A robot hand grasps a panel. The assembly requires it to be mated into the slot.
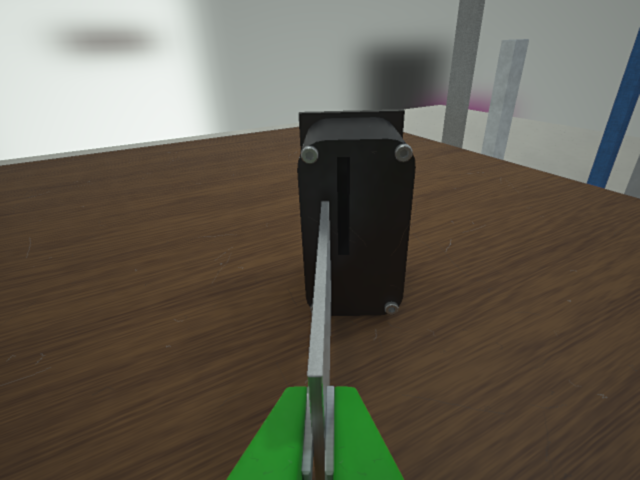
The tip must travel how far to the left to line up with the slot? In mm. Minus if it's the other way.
-7.3
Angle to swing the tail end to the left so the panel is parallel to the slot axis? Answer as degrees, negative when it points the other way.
0
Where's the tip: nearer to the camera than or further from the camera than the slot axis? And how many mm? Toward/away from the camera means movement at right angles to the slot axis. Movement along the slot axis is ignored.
15.2 mm further
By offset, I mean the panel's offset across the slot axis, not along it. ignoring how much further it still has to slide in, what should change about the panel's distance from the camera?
make it closer
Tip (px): (326, 247)
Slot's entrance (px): (343, 209)
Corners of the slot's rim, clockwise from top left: (336, 157), (349, 156), (349, 255), (338, 255)
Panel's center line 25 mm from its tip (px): (325, 282)
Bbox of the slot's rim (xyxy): [336, 156, 349, 255]
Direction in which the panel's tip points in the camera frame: [0.03, -0.47, 0.88]
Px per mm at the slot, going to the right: 2.3
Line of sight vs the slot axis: 25°
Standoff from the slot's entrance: 6.4 mm
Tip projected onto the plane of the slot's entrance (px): (326, 240)
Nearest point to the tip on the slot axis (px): (343, 216)
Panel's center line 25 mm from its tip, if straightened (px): (325, 282)
